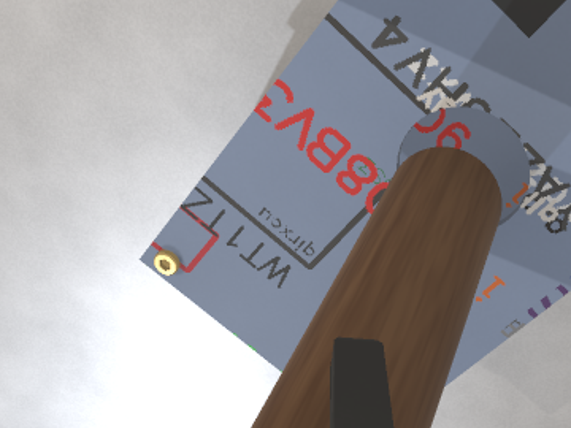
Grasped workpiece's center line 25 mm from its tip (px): (419, 261)
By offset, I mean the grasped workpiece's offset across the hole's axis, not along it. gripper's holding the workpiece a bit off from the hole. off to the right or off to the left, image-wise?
to the left
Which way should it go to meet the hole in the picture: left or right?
Right
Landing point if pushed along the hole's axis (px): (452, 183)
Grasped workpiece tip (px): (444, 202)
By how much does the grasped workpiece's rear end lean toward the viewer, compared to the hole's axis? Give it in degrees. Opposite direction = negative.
+3
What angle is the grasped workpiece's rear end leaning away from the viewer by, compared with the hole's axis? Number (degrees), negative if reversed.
-3
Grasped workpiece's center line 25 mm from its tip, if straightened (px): (417, 268)
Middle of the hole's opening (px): (462, 173)
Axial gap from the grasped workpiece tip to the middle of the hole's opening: 8.5 mm
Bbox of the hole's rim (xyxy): [396, 107, 529, 233]
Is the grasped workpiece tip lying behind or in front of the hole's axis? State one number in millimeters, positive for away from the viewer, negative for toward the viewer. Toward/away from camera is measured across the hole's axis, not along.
+2.9
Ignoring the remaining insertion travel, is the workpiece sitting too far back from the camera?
Yes.
